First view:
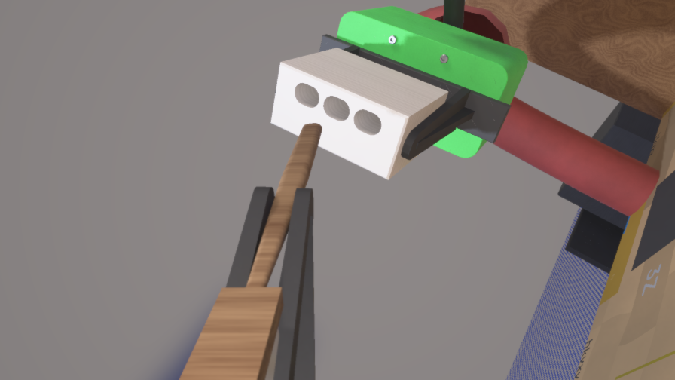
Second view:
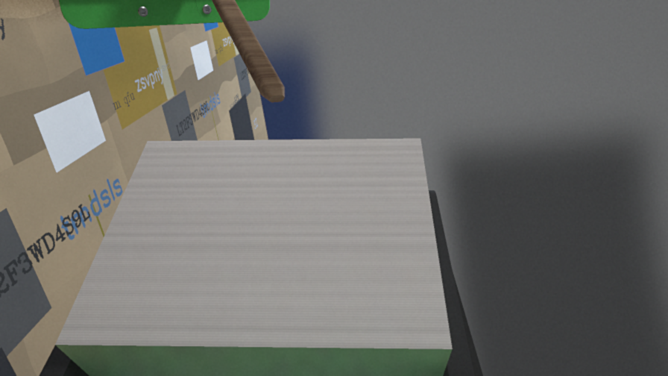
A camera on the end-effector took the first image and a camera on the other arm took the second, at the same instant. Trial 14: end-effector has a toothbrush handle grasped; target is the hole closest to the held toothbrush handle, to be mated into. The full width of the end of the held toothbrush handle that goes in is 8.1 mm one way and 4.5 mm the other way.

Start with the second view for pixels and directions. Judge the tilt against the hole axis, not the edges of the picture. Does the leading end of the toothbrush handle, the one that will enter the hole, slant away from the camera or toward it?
away
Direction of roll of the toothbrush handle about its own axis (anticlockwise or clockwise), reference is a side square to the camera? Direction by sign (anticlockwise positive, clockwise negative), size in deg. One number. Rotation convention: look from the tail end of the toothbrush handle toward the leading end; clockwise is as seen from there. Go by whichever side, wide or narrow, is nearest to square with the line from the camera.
32
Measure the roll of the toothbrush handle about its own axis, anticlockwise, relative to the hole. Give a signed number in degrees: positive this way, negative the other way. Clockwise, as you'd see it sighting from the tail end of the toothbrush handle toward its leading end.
17
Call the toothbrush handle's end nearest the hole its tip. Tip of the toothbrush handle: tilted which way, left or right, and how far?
27° to the right
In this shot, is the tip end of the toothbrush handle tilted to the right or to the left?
It's tilted to the right.
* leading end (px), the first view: (313, 126)
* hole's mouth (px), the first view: (336, 108)
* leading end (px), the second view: (276, 98)
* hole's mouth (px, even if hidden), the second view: (285, 165)
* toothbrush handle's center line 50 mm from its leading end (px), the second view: (228, 9)
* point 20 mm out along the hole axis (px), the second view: (292, 117)
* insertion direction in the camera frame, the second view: [-0.03, 0.73, -0.68]
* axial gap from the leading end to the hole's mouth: 27.7 mm
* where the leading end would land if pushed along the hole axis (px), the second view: (265, 161)
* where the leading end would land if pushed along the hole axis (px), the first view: (346, 110)
